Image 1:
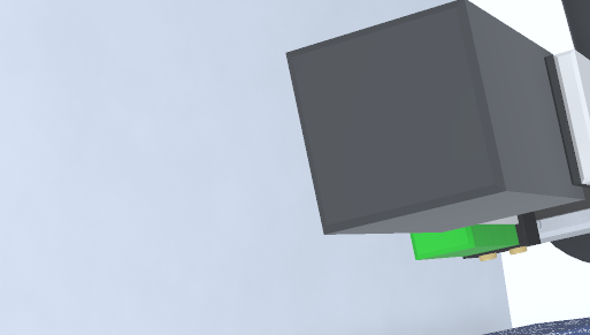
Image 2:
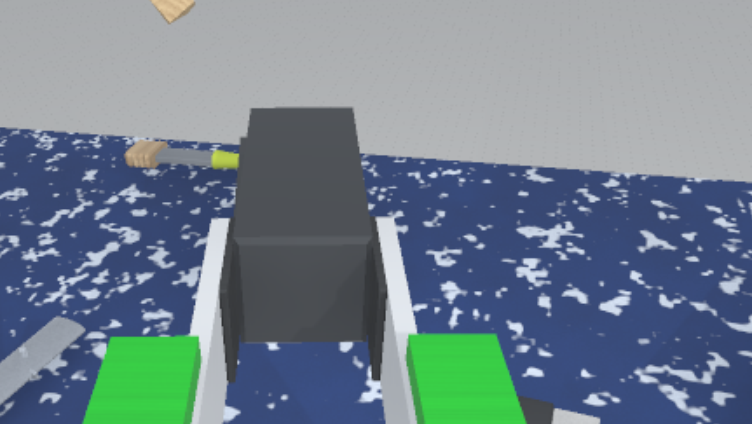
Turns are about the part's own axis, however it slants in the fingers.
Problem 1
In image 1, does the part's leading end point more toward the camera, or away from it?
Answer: Toward
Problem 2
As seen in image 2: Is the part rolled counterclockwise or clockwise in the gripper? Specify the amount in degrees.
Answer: 0 degrees
